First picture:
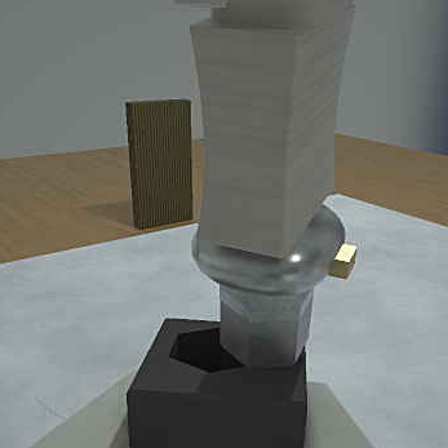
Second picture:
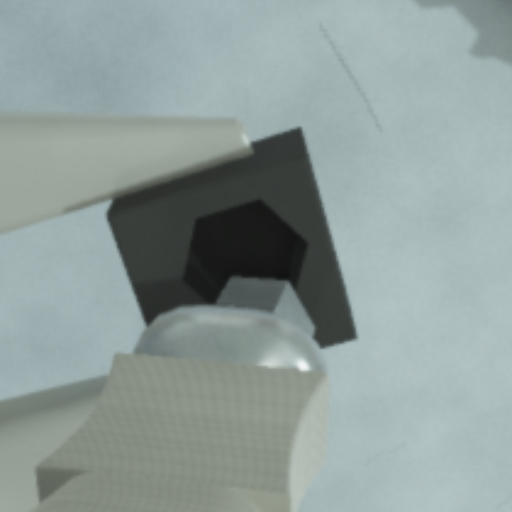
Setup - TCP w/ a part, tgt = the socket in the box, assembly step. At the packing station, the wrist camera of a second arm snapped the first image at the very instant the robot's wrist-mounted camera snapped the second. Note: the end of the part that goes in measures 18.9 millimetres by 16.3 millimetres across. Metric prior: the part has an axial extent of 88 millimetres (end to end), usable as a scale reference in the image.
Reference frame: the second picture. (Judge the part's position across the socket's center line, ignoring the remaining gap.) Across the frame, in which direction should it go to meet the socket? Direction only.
left
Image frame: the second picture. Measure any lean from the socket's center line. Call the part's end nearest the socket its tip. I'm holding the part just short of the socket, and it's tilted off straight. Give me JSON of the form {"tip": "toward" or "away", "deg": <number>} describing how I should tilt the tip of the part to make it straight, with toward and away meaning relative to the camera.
{"tip": "away", "deg": 3}
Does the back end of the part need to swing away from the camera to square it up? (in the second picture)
No
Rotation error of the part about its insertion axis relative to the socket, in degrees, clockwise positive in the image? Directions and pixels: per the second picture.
+17
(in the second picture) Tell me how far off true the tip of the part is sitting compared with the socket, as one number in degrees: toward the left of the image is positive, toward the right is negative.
-11°
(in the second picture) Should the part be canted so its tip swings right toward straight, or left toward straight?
Left
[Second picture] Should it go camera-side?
Yes.
